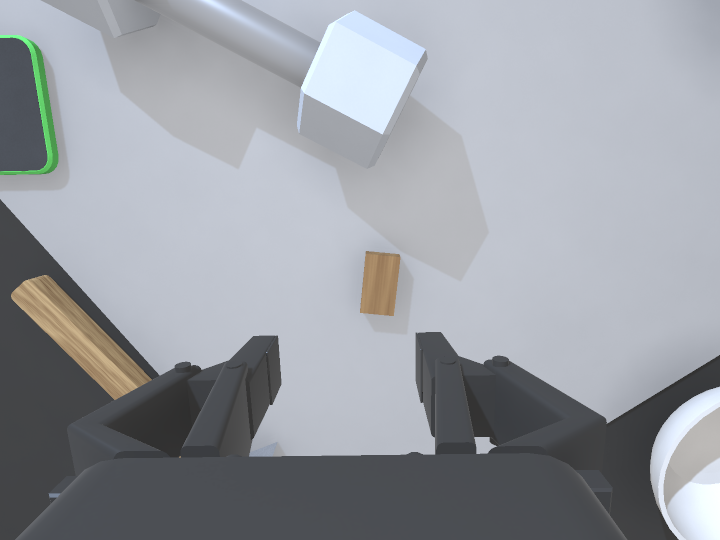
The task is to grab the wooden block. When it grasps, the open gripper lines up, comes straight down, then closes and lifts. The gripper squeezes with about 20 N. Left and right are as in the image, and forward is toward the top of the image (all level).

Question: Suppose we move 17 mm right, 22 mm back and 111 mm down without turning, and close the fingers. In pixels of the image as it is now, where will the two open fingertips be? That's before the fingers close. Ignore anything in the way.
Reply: [344, 320] and [423, 318]

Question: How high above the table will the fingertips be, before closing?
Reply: 8 mm

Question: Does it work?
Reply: Yes.
